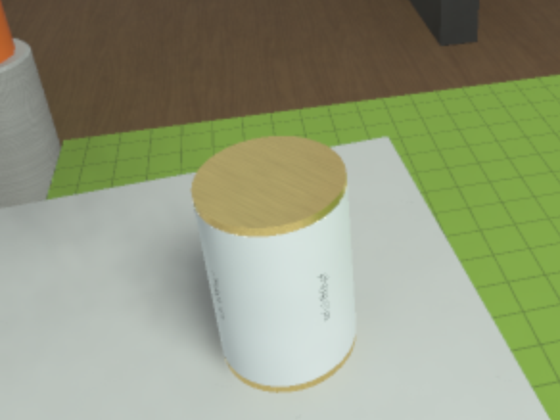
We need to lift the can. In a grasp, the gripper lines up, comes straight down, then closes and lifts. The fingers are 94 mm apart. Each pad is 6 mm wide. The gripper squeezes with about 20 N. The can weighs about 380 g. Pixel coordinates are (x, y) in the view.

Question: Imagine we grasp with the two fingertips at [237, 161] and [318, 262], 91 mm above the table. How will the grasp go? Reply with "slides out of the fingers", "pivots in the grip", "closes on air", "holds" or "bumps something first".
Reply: holds
